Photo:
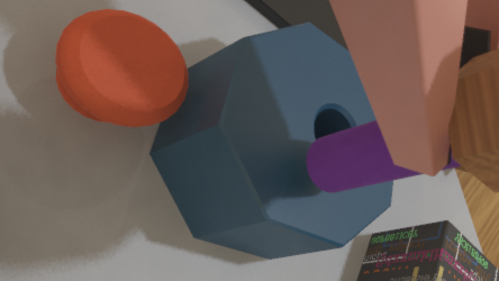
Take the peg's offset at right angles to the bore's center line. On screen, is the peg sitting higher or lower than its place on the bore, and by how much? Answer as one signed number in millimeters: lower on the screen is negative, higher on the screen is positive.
-8.8 mm
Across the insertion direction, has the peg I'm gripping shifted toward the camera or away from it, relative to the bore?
It has shifted toward the camera.
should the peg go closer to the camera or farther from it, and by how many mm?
farther from the camera, 15.4 mm
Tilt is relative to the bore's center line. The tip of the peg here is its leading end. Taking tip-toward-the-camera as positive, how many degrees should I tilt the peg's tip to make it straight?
5 degrees
